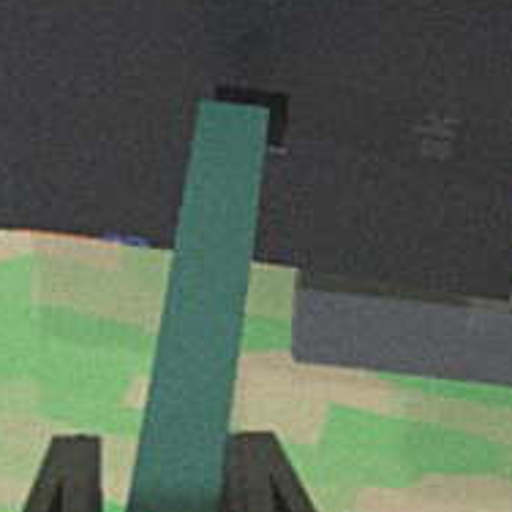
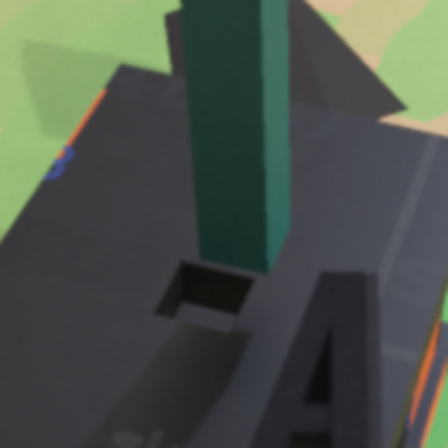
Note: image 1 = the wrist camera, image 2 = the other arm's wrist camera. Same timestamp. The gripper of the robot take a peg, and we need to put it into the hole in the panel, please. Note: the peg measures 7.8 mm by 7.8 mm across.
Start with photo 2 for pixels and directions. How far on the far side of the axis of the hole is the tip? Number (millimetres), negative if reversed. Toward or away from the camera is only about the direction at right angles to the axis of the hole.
0

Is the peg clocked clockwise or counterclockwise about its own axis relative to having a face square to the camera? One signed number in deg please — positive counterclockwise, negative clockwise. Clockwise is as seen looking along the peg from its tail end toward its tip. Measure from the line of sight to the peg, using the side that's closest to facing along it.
-20

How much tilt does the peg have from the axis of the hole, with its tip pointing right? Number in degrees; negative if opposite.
2

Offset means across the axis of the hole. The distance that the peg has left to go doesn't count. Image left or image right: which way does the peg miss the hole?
Image right

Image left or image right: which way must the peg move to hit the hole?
Image left
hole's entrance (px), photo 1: [250, 118]
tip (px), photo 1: [232, 129]
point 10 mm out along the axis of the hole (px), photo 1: [242, 169]
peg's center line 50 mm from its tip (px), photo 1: [175, 496]
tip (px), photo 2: [245, 243]
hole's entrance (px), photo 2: [204, 295]
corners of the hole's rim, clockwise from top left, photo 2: [181, 260], [254, 278], [229, 332], [153, 313]
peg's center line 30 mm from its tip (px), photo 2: [235, 11]
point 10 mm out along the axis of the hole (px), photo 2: [203, 230]
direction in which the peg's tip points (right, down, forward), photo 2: [-0.02, 0.69, 0.72]
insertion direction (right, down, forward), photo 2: [-0.06, 0.69, 0.72]
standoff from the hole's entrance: 8 mm
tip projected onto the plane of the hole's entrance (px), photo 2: [244, 294]
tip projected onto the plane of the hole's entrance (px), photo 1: [240, 89]
